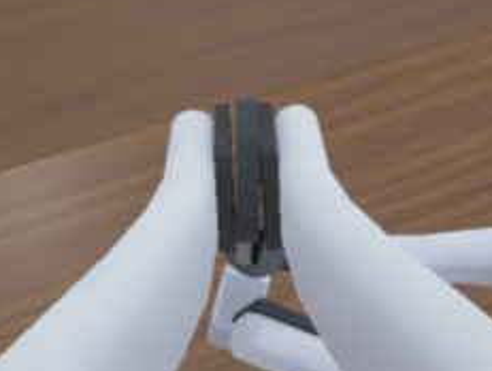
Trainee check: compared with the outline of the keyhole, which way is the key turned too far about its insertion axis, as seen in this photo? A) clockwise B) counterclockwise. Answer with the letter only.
B
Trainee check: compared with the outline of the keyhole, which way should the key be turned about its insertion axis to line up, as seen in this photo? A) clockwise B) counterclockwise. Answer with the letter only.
A
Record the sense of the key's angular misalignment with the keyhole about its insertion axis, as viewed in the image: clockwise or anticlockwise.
anticlockwise
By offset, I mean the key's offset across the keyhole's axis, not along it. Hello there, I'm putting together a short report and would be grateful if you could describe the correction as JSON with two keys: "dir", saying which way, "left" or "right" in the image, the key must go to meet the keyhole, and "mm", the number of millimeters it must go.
{"dir": "right", "mm": 2}
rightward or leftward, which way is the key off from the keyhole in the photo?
leftward
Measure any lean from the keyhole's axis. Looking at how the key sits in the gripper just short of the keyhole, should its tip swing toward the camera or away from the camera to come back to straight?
Its tip should swing 5° toward the camera.
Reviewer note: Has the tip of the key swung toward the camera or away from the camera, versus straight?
The tip has swung 5° away from the camera.
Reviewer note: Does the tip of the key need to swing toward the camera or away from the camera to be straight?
The tip needs to swing 5° toward the camera.
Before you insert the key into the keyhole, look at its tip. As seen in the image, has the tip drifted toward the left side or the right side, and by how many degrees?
The right side, 3 degrees
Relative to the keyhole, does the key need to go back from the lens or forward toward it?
Back from the lens, 3 mm.
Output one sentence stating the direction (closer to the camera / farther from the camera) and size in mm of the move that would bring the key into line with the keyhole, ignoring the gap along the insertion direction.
Move it 3 mm farther from the camera.
